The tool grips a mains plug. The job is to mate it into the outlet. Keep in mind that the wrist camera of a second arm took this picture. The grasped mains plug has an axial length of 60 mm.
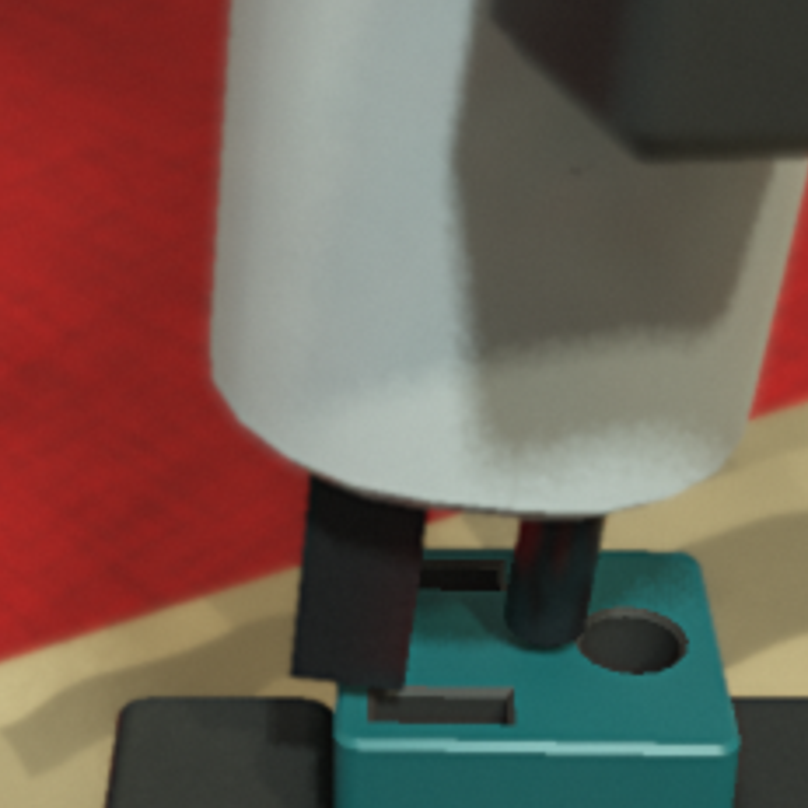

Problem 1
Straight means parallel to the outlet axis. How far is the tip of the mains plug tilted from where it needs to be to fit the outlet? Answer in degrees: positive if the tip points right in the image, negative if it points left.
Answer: -6°
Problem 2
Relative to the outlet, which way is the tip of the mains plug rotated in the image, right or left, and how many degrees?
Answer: Left, 6 degrees
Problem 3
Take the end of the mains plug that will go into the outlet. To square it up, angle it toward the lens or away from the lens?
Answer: Toward the lens
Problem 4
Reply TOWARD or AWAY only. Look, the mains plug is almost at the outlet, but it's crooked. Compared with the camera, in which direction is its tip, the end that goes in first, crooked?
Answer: AWAY
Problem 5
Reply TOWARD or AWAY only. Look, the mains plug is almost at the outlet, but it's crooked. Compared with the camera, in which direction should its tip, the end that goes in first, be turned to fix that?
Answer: TOWARD
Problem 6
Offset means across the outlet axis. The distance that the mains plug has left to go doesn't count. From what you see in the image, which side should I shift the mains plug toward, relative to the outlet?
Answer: The right
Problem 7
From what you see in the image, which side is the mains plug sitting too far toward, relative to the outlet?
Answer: The left
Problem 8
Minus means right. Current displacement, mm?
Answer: 5.1 mm
